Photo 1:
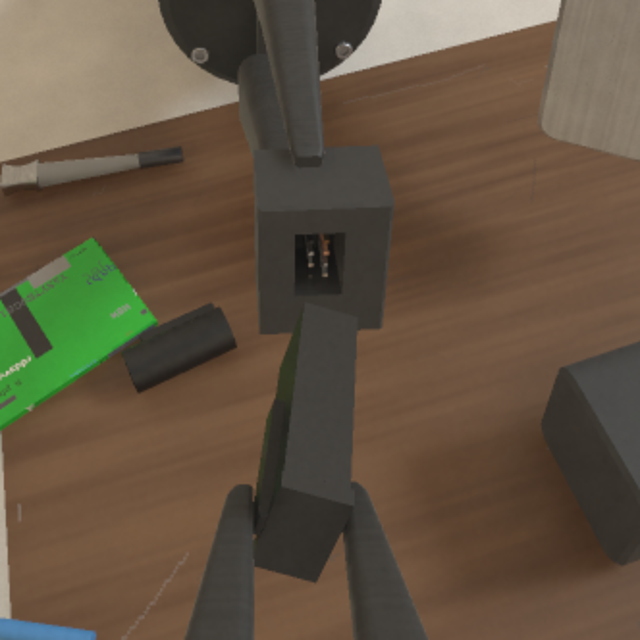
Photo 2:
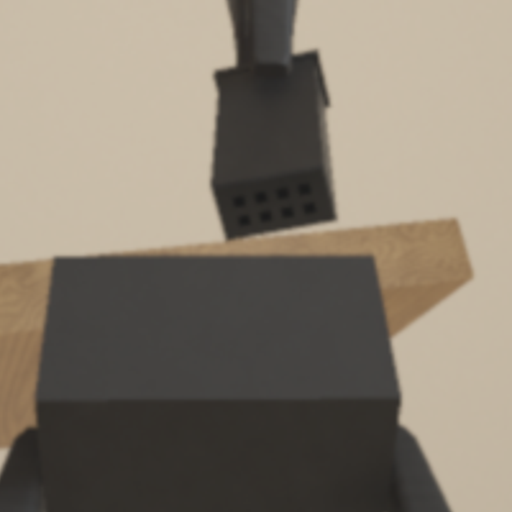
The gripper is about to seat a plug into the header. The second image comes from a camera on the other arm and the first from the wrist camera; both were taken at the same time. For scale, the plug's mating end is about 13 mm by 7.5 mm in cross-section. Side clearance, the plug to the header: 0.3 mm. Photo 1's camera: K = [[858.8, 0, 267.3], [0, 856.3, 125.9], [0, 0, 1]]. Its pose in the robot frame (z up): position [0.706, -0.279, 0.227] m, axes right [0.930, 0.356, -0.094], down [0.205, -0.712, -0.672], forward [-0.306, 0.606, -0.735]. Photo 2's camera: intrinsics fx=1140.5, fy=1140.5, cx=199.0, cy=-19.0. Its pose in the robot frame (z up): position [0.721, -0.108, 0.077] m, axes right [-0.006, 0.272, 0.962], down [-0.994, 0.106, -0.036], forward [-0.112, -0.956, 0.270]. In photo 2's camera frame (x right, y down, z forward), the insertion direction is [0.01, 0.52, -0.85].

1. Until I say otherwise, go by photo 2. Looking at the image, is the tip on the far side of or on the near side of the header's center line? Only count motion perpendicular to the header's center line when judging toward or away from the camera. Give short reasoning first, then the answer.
Photo 2: tip at (274, 205), header at (232, 339)
Photo 1: tip at (317, 341), header at (319, 265)
Let g be the gap along the axis, d the offset away from photo 2's camera, and s the offset to the right in photo 2
s ≈ 5.3 mm
In photo 2 it looks 14.1 mm out along the axis: 0.75 g - 0.66 d + 0.02 s = 14.1
In photo 1 it looks -1.9 mm across the axis (right is positive): -0.97 d + 0.23 s = -1.9
Solving: g = 21.5 mm, d = 3.2 mm
So: Far side

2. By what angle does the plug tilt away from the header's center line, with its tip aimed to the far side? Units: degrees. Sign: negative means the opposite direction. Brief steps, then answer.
Tip at (274, 205)
20 mm back along its center line: (272, 120)
If it were straight, that would be at (263, 96)
The difference has a component of 22.4 px to the far side
At about 6.23 px/mm, that's 22.4 / 6.23 = 3.6 mm
Its rear end leans asin(3.6 / 20) = 10° that way, so its tip points to the near side
So: -10

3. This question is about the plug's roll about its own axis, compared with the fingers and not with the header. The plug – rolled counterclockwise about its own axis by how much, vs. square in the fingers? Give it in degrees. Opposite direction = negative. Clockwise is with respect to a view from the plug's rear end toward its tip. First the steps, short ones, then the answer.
Across its tip, its midline runs from (217, 215) to (331, 194)
Square in the fingers, that would run from (216, 202) to (332, 208)
So it's rolled about 16° clockwise
So: -16

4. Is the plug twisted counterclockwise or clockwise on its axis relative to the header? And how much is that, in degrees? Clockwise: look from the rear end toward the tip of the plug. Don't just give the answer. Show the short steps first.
Across its tip, its midline runs from (217, 215) to (331, 194)
Matched to the header, that would run from (216, 203) to (332, 207)
So it's rolled about 15° clockwise
So: 15 degrees clockwise
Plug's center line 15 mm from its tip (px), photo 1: (309, 427)
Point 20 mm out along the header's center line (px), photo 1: (334, 360)
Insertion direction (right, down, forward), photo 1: [-0.06, -0.55, 0.83]
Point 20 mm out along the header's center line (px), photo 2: (225, 195)
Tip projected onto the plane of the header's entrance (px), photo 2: (289, 358)
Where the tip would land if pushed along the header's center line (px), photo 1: (303, 240)
